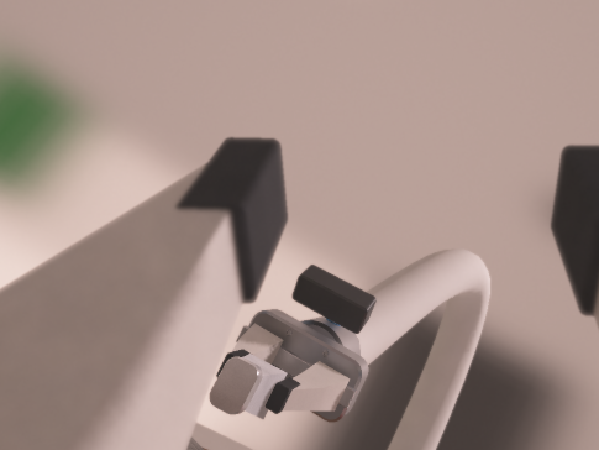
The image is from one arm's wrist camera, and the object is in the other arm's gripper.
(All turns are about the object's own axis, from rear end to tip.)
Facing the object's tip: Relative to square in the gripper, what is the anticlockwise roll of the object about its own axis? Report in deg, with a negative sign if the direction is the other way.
3

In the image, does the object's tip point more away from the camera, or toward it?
toward
